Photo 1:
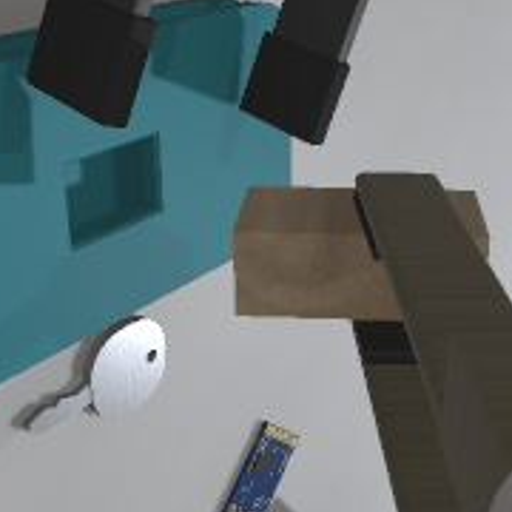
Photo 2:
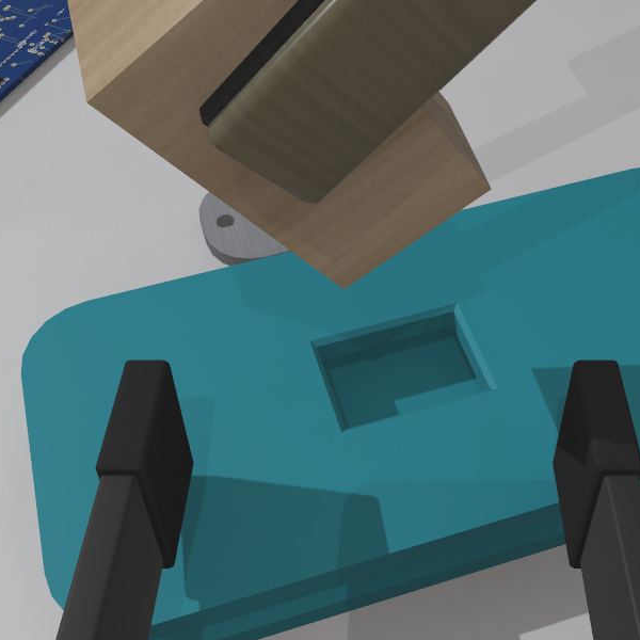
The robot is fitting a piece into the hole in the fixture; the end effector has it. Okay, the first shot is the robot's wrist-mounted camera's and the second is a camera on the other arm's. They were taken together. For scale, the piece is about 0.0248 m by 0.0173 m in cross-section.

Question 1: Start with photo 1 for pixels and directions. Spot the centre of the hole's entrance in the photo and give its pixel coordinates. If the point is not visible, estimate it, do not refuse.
[116, 189]
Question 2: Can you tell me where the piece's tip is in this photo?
[242, 247]
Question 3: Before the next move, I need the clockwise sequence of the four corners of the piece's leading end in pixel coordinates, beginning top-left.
[248, 185], [250, 261], [235, 316], [232, 231]
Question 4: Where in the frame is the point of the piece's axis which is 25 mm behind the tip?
[369, 251]
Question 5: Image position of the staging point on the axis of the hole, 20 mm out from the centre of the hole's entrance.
[183, 213]
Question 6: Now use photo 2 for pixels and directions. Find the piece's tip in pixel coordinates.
[396, 196]
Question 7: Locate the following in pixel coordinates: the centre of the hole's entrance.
[402, 364]
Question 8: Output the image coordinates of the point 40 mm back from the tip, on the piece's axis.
[203, 13]
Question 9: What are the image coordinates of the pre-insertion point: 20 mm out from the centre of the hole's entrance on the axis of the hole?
[402, 287]
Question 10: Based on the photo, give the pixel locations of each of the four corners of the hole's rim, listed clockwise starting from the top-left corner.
[316, 343], [453, 307], [490, 386], [345, 426]
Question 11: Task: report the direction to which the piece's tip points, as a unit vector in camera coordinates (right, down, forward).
[0.52, 0.30, 0.80]
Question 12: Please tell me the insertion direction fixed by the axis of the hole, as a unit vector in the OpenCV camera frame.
[0.02, 0.55, 0.83]
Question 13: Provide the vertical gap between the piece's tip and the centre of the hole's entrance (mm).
36.1 mm
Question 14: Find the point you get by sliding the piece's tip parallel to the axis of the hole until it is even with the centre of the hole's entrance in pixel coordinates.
[397, 351]
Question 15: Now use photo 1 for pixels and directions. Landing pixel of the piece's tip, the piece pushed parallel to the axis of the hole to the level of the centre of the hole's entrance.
[116, 202]
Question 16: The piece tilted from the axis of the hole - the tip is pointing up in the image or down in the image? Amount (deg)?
Down, 18°
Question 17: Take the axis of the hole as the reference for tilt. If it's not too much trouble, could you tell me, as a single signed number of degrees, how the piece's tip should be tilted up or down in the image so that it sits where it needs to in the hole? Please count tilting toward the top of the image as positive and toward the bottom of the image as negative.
+18°
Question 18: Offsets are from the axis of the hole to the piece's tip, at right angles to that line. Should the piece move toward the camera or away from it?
toward
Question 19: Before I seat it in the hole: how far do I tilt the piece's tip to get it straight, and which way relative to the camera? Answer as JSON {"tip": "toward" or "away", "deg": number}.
{"tip": "away", "deg": 28}
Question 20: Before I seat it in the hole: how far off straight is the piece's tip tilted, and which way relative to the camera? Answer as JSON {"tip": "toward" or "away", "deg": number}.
{"tip": "toward", "deg": 28}
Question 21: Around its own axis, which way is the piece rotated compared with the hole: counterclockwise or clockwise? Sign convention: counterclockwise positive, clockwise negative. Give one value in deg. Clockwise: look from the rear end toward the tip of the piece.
-2
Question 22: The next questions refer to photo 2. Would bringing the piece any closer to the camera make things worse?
No
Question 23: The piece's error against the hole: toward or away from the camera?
Away
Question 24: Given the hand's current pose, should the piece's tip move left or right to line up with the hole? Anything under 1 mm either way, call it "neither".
neither
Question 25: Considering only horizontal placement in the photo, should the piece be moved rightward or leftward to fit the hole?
It should be moved rightward.
